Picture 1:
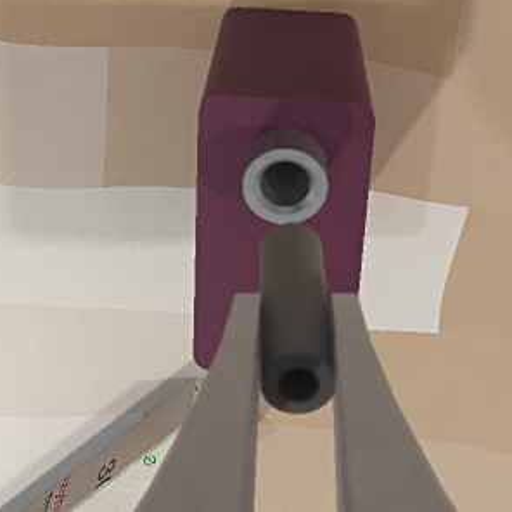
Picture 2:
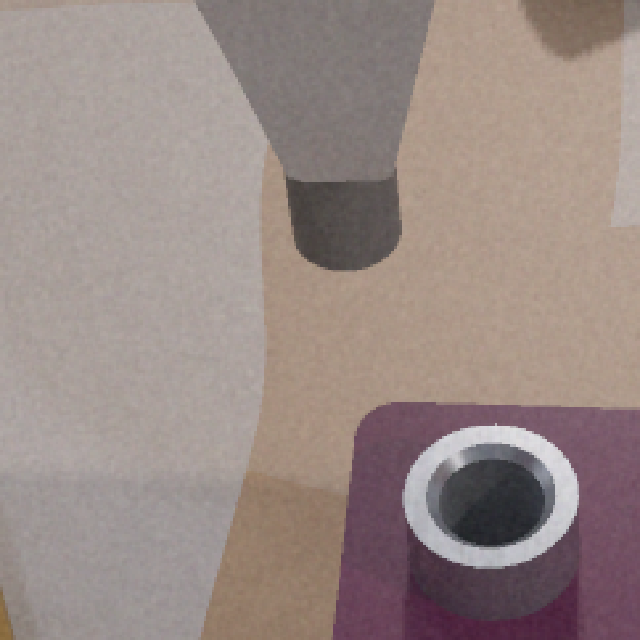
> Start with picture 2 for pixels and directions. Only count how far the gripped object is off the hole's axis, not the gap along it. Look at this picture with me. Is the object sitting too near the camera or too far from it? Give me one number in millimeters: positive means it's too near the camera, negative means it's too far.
-2 mm
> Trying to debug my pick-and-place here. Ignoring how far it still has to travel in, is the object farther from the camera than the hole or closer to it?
Farther
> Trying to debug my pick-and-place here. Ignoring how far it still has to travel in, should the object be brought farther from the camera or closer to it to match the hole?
Closer
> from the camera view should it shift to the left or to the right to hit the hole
to the right
